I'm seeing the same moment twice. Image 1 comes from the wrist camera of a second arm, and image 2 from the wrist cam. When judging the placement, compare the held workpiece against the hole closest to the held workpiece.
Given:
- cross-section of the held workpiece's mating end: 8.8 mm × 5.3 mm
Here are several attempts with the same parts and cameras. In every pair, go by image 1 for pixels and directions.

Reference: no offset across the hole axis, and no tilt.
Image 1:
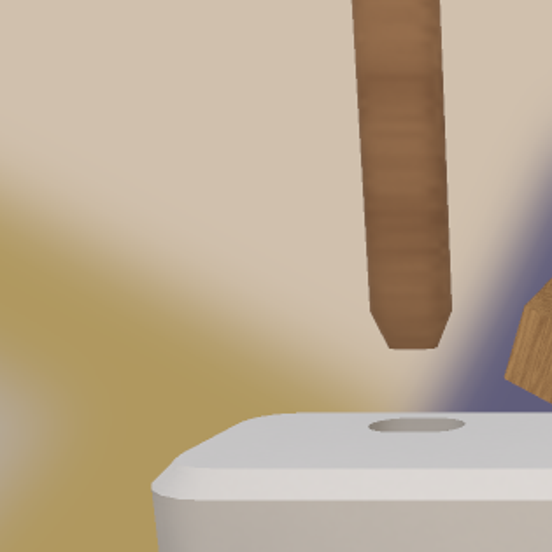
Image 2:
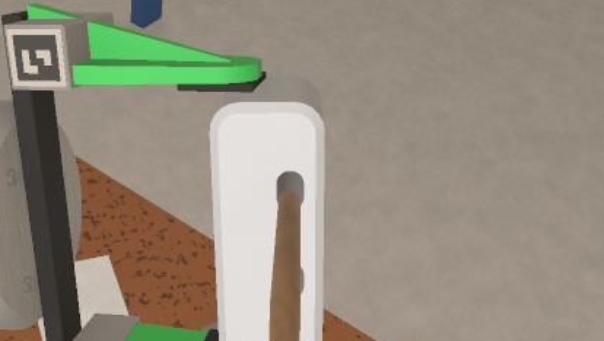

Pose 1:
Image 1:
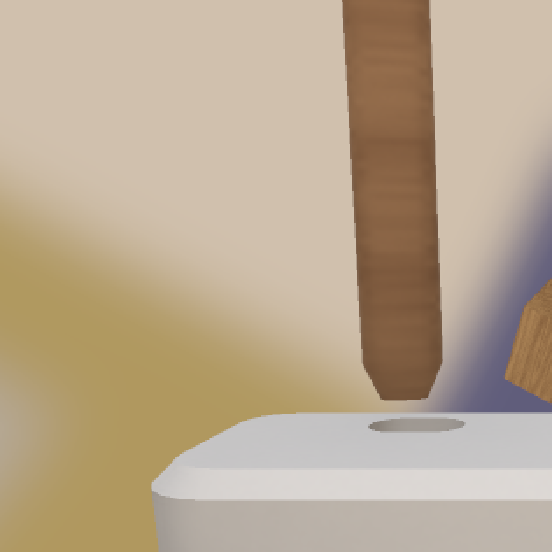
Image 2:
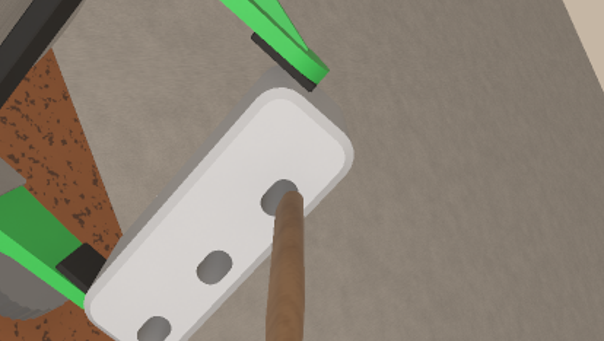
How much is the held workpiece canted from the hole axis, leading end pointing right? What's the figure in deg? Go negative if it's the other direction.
-0.3
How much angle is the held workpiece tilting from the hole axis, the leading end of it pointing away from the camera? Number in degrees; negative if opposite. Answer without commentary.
+0.1
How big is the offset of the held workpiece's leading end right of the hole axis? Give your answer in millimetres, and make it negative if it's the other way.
-1.2
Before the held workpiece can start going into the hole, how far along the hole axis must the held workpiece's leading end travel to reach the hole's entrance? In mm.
2.8 mm

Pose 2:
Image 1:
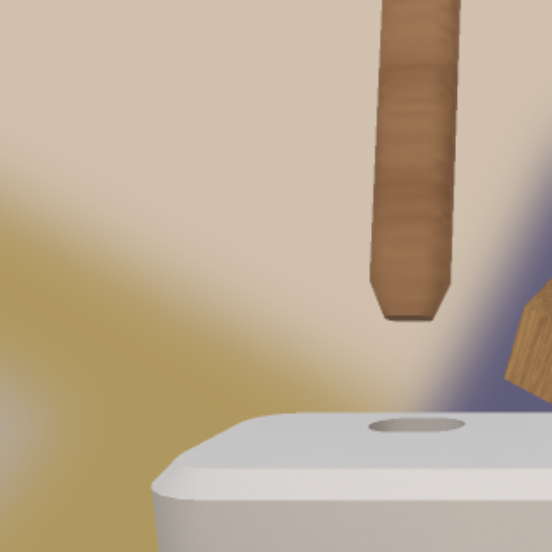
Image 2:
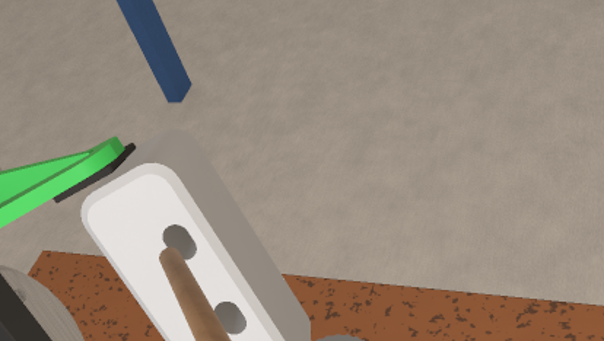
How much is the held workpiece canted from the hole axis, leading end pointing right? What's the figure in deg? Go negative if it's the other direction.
-4.9
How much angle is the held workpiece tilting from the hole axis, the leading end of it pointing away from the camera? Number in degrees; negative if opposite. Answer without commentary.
-18.3
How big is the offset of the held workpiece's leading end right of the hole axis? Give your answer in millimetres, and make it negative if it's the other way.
-0.3
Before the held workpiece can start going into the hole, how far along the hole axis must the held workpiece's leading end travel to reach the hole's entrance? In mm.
11.8 mm
